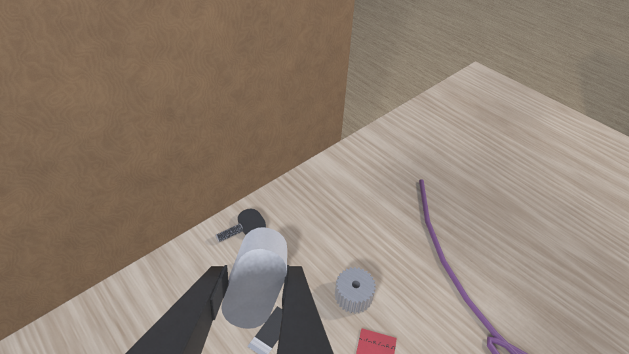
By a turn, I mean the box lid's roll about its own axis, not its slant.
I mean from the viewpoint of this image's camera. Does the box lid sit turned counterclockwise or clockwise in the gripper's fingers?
Clockwise

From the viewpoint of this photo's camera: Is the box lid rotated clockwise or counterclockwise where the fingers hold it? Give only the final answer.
Clockwise
